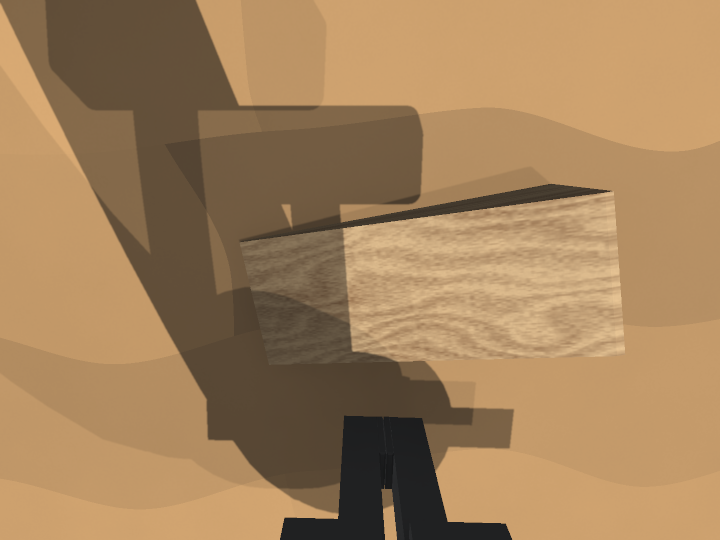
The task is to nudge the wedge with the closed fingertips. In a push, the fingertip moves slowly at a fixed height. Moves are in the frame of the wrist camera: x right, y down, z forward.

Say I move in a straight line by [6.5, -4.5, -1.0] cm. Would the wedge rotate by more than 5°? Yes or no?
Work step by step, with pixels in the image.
The push goes from [382, 432] to [607, 287].
In the image, it goes mostly right.
The center of mass is at [456, 277].
The push's line passes below the center of mass.
Pushing right, below the center of mass, turns it counterclockwise.
Answer: Yes

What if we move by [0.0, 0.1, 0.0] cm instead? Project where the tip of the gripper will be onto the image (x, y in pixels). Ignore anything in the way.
[382, 436]

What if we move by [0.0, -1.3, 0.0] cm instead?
[382, 390]

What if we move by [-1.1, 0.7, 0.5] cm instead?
[346, 448]

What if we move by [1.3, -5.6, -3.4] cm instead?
[444, 248]
